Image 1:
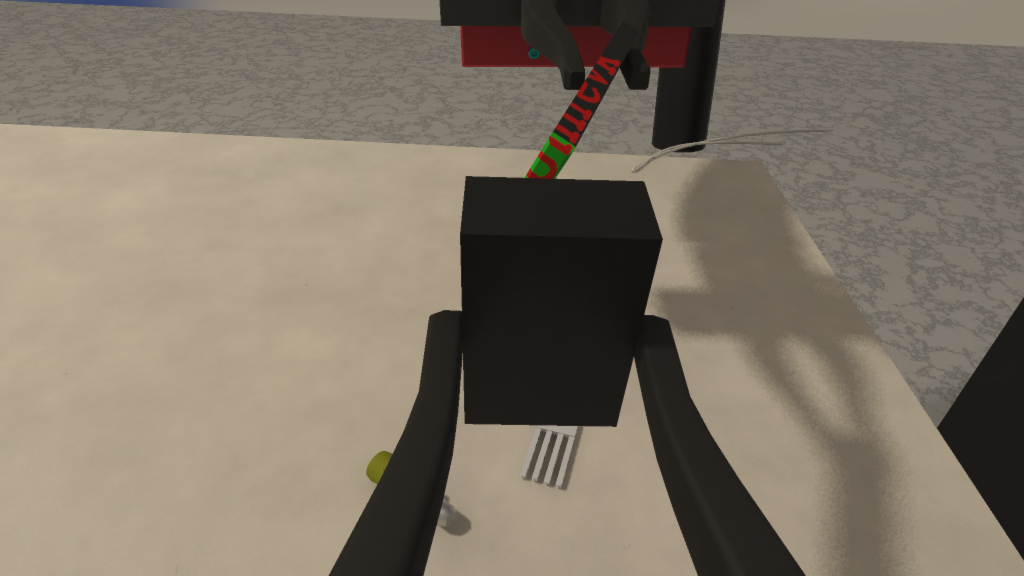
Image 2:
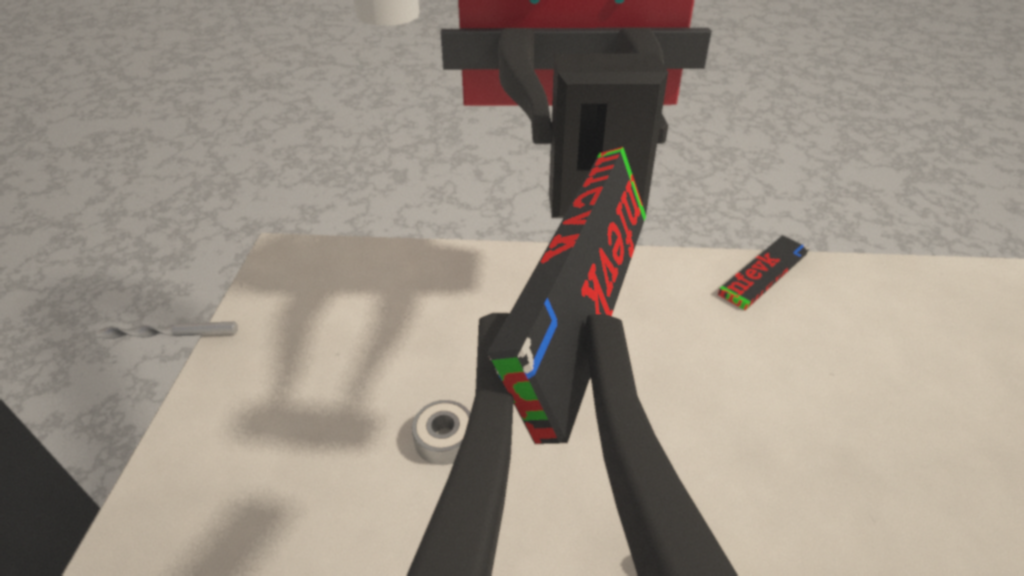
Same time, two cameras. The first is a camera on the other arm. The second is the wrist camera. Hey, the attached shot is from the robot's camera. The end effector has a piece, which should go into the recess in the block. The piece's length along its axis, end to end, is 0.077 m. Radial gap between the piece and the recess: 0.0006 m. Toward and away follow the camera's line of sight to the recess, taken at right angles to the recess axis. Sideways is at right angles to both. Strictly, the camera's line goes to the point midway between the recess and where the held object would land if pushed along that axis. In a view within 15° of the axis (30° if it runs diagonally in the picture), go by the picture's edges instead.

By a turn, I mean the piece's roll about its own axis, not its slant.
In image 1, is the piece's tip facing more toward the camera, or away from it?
toward

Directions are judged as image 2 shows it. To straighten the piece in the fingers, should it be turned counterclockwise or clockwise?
clockwise

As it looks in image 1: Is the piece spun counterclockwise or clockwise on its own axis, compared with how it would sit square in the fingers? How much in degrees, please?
26 degrees clockwise
